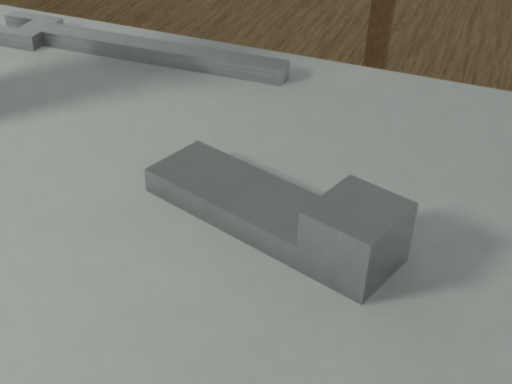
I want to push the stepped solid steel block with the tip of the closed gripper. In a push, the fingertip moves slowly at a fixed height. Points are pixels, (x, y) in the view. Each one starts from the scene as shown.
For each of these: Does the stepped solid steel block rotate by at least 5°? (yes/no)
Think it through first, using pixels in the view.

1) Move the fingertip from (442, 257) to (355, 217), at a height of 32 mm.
Center of mass: (292, 215)
The line of the push goes through the center of mass.
That leaves almost no lever to turn it.
Answer: no

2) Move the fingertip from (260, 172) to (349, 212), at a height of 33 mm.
Center of mass: (292, 215)
The line of the push goes through the center of mass.
That leaves almost no lever to turn it.
Answer: no
